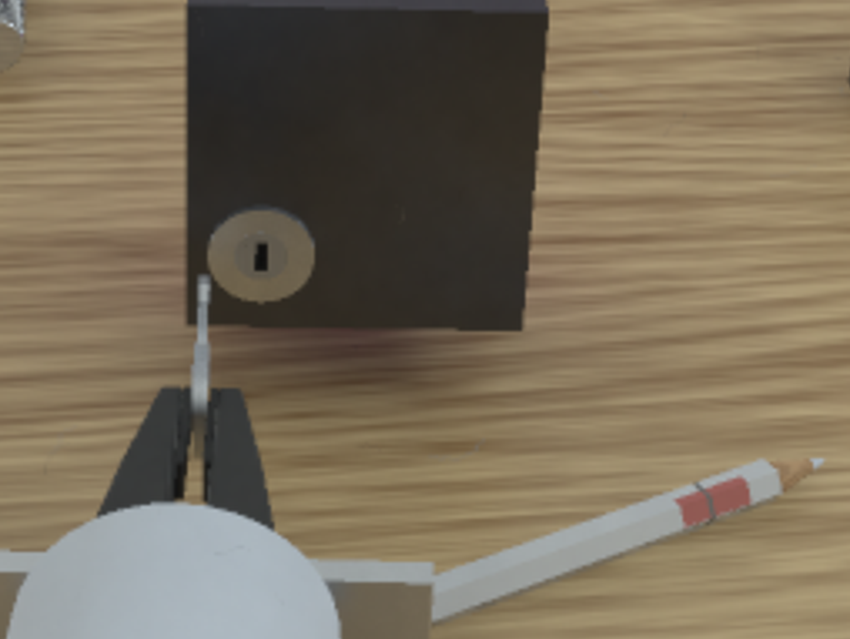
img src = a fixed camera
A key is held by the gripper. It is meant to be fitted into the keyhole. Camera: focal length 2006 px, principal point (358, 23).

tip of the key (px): (204, 280)
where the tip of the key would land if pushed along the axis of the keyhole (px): (205, 259)
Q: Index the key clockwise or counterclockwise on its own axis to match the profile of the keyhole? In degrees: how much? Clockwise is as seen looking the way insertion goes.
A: Can't tell exactly from this view: somewhere between 16 degrees clockwise and 15 degrees counterclockwise. A closer look or another angle would help.
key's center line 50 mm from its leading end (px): (199, 423)
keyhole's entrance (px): (261, 256)
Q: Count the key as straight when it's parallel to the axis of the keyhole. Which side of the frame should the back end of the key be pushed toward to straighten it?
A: Left
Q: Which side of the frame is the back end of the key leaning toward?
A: Right
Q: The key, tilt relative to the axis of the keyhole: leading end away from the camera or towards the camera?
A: towards
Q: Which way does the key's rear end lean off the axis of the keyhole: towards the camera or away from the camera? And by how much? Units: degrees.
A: away, 5 degrees
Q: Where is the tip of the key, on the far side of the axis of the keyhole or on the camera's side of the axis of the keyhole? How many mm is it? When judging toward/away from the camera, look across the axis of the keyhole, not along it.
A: far side, 1.4 mm
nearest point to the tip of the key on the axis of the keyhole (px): (260, 277)
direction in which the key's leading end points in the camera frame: [-0.05, -0.50, 0.86]
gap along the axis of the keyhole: 9.5 mm
